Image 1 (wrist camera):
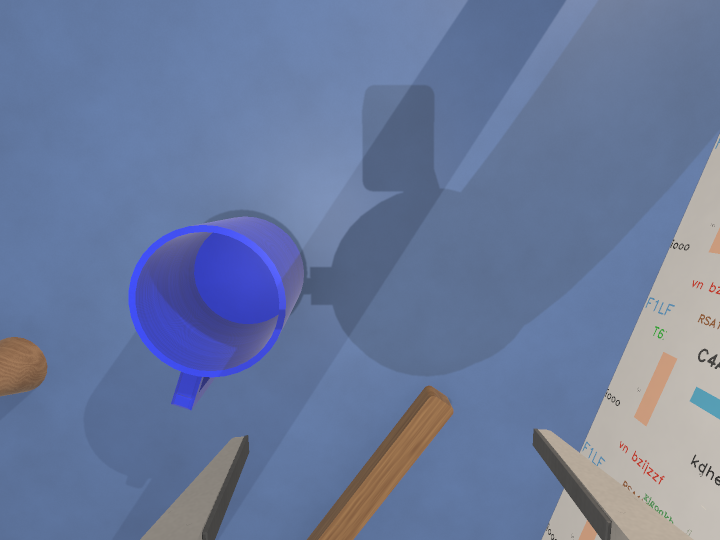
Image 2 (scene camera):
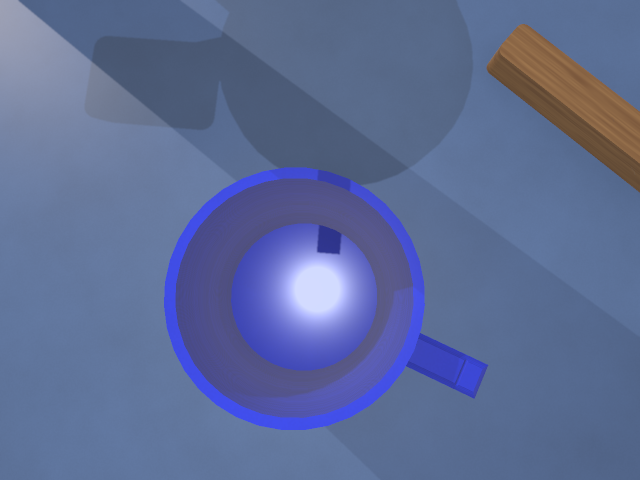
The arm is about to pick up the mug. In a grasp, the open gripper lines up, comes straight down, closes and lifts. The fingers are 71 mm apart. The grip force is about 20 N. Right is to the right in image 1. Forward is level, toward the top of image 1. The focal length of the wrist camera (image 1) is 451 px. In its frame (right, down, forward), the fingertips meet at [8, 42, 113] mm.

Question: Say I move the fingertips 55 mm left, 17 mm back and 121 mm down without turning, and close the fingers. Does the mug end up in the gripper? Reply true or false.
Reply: false

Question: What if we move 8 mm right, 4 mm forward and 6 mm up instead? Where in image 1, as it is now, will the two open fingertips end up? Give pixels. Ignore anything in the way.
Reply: [274, 441] and [576, 433]

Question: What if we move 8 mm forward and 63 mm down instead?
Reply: [284, 335] and [468, 331]

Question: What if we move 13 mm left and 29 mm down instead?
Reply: [226, 393] and [453, 387]

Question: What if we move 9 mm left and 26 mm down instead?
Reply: [238, 398] and [470, 393]

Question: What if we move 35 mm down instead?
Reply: [273, 384] and [489, 379]

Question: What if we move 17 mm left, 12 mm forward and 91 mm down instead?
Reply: [254, 306] and [413, 304]

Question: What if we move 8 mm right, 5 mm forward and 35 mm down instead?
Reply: [297, 368] and [514, 364]
